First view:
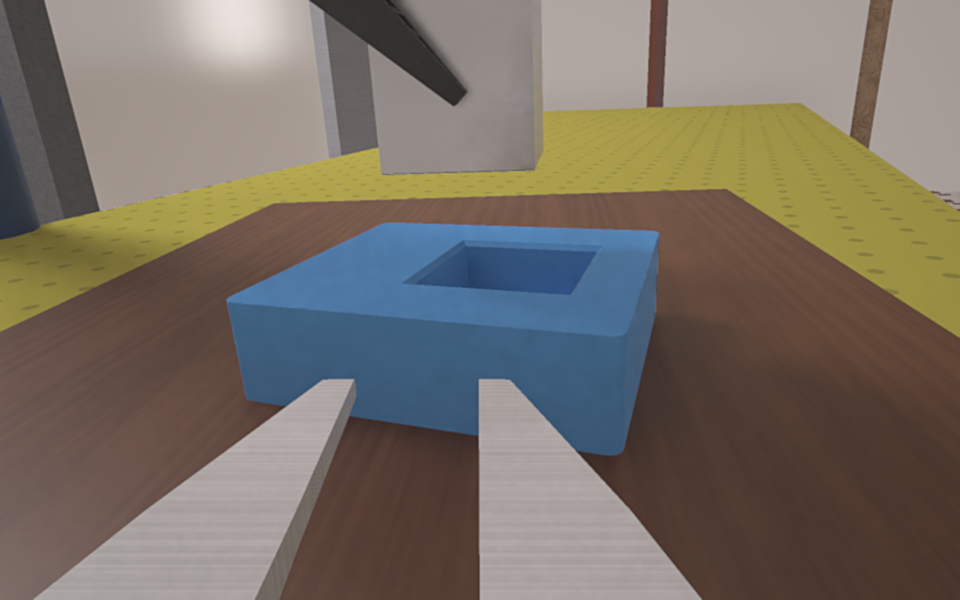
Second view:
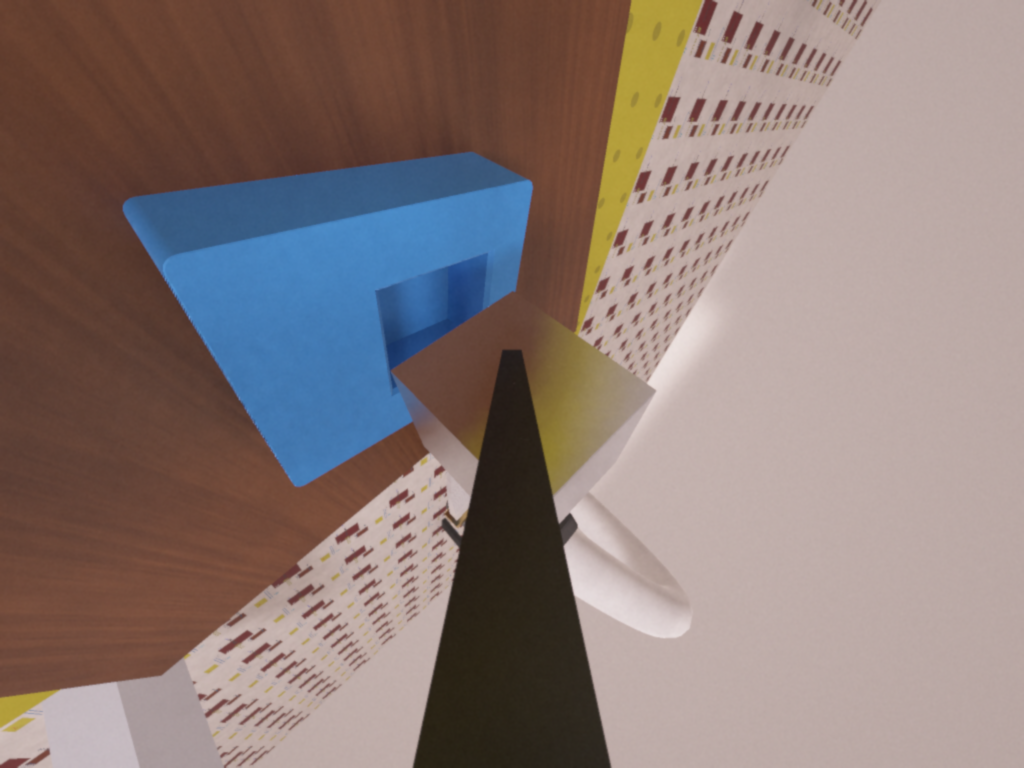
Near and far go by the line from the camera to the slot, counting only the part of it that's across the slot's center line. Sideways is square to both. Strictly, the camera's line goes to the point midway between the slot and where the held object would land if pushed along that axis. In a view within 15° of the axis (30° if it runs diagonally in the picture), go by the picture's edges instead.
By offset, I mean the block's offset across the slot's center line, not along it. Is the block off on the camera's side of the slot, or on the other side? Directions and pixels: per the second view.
the camera's side
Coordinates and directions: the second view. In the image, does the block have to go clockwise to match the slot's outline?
Yes.
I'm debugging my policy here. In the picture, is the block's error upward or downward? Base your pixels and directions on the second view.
Downward
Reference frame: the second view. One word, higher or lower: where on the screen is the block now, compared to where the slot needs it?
lower
